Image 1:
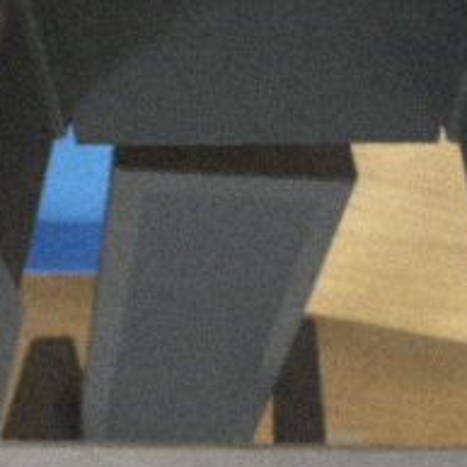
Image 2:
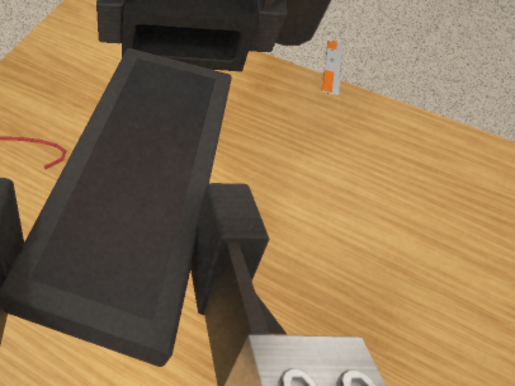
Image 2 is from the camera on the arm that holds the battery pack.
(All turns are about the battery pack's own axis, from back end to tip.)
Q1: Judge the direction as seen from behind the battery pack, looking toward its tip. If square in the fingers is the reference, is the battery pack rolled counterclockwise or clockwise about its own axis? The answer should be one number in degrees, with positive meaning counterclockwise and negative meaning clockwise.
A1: -4
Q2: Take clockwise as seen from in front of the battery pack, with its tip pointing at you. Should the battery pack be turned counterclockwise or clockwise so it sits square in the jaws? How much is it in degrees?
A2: clockwise, 4 degrees
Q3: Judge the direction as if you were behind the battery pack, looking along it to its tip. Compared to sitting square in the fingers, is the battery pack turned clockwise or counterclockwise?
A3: clockwise
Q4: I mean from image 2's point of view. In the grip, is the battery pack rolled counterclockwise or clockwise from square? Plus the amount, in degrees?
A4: clockwise, 4 degrees
